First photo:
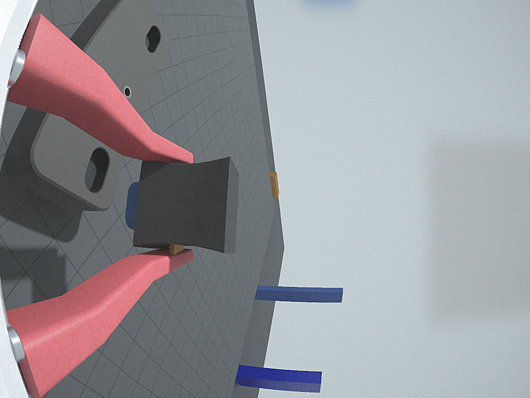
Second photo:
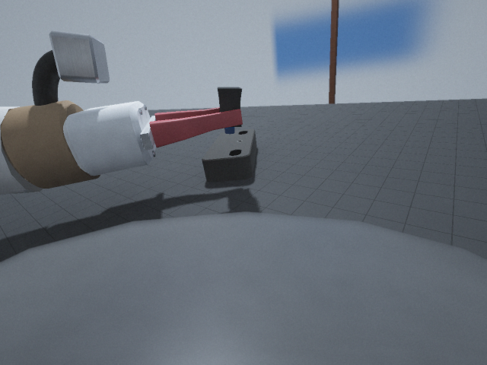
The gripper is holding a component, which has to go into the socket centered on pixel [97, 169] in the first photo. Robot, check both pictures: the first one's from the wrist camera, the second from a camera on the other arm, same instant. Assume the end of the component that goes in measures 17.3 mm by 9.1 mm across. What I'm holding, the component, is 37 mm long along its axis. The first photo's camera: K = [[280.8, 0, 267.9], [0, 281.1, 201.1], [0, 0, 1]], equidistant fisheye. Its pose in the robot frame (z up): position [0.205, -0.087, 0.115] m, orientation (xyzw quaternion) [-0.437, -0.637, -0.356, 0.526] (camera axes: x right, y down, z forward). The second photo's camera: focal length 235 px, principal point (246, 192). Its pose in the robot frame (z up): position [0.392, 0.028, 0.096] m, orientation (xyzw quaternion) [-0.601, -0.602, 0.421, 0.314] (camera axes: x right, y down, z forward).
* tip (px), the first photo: (132, 205)
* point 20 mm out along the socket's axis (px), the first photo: (132, 166)
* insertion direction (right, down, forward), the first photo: [-0.98, 0.01, 0.19]
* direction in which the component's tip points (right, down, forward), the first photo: [-1.00, -0.02, 0.05]
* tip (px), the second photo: (229, 132)
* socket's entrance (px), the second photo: (235, 152)
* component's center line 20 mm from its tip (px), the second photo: (229, 109)
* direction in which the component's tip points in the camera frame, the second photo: [-0.02, 0.90, 0.44]
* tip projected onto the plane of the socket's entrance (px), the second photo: (233, 157)
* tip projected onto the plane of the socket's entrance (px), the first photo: (88, 205)
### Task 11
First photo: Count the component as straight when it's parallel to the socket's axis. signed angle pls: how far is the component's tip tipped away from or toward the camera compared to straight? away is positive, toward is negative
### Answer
-8°
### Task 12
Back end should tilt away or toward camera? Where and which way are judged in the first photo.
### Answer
toward
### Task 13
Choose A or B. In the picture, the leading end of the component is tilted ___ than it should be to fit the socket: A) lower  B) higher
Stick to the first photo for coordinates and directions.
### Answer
B
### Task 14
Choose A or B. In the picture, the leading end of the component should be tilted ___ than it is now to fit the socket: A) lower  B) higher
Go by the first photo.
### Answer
A
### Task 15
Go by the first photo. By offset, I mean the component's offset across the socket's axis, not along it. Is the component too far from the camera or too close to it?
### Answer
Too close to the camera, by 6.7 mm.
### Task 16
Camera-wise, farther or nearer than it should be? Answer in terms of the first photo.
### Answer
Nearer
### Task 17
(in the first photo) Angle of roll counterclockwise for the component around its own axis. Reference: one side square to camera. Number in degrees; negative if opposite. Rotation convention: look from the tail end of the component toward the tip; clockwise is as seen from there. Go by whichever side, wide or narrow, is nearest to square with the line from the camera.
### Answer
-9
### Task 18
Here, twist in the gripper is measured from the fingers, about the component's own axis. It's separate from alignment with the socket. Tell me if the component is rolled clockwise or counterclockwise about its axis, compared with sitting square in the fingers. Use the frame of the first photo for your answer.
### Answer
clockwise
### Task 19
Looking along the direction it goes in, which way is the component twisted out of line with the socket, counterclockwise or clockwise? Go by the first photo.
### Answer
It's twisted 10° counterclockwise out of line.
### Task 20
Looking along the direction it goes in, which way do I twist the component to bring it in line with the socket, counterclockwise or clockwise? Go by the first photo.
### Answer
Twist it 10° clockwise.
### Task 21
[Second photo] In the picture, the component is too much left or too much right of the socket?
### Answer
Too much left
